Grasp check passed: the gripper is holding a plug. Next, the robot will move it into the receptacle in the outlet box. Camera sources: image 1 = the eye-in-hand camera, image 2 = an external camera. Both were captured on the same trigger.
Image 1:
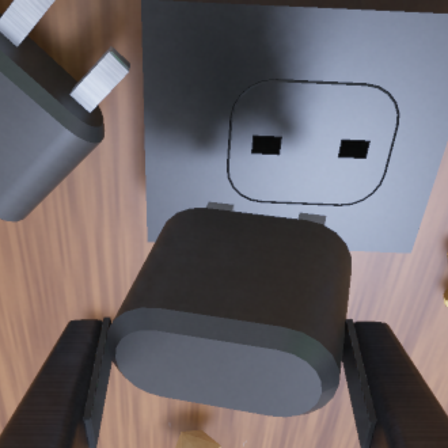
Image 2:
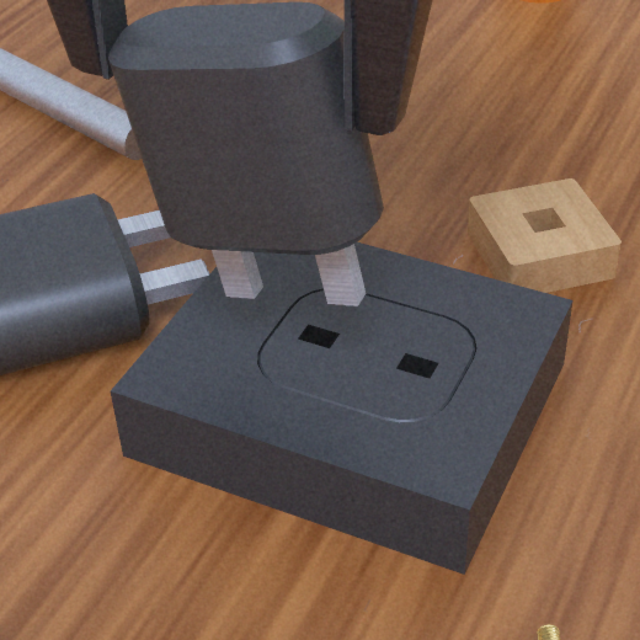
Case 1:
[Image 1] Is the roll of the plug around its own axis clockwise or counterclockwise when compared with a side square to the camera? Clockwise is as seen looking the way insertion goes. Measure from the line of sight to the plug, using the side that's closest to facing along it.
Counterclockwise
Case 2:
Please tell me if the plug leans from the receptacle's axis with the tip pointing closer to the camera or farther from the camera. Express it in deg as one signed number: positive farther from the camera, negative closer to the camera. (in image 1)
4
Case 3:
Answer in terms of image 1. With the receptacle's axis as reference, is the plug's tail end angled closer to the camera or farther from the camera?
Closer
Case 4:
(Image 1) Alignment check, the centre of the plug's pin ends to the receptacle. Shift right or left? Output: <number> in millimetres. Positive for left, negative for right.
-13
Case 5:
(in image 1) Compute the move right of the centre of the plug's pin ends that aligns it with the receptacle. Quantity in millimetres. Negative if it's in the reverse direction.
13
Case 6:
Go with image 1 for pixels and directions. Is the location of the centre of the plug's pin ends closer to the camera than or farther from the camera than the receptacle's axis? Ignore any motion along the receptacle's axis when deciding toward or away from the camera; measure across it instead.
Farther
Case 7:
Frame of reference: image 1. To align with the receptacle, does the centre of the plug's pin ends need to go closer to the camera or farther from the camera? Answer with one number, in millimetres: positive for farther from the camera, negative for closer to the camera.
-6
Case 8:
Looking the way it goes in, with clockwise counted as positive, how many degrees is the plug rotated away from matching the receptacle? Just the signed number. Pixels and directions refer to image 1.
-3
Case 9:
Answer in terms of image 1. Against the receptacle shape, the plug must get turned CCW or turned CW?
CW
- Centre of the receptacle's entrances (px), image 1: (310, 147)
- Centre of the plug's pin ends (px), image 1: (266, 214)
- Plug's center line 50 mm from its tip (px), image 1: (222, 353)
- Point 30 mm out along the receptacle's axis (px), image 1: (324, 212)
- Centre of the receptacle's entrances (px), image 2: (367, 350)
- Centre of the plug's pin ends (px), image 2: (295, 297)
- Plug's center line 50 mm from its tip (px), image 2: (228, 55)
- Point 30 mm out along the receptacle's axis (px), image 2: (367, 233)
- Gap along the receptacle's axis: 18 mm
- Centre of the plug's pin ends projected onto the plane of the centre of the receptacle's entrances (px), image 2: (299, 364)
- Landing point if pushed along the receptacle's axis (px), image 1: (262, 177)
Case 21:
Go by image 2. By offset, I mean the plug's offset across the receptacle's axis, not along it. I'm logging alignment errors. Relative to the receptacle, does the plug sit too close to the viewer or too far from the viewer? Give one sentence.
It sits too close to the viewer.
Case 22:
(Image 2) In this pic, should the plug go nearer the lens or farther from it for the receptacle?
Farther
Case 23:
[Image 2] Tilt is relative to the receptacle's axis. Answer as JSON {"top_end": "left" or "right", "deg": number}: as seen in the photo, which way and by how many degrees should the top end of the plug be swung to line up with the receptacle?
{"top_end": "right", "deg": 11}
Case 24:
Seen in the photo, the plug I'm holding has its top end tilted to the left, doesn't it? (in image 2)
Yes
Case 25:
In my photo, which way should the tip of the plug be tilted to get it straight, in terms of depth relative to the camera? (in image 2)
Away from the camera
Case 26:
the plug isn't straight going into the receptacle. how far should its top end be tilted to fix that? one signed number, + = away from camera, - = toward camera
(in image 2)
-7°
